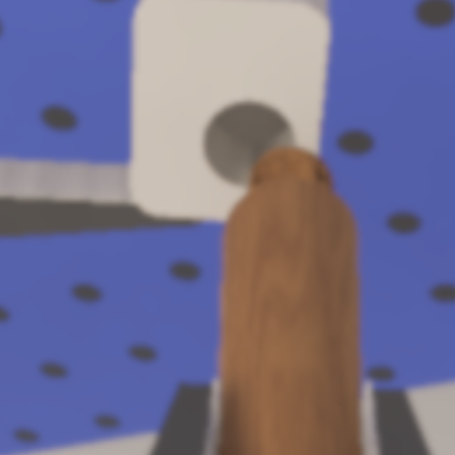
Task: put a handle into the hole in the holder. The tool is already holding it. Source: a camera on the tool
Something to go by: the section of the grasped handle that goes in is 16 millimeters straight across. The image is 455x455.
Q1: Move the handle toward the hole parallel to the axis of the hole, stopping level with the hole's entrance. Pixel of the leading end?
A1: x=291, y=171
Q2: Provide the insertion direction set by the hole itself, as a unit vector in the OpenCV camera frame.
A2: [0.02, -0.51, 0.86]
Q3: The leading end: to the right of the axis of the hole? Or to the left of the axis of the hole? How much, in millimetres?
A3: 8.0 mm right
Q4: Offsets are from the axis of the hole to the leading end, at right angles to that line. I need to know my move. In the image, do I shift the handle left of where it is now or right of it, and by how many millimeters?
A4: Left of it, 8.0 mm
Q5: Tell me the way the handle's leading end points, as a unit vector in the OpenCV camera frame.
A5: [0.01, -0.52, 0.85]
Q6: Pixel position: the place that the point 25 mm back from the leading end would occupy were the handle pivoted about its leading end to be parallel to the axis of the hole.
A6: x=289, y=245
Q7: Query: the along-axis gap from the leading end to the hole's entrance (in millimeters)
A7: 5.5
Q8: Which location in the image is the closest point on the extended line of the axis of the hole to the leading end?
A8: x=248, y=157
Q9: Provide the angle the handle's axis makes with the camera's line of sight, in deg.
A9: 25
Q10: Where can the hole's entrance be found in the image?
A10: x=249, y=145
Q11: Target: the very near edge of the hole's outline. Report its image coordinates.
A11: x=251, y=100
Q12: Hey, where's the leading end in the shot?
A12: x=290, y=183
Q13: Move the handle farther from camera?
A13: No
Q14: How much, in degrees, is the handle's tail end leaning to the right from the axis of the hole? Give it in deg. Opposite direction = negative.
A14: 0
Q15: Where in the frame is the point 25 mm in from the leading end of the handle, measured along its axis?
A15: x=290, y=247
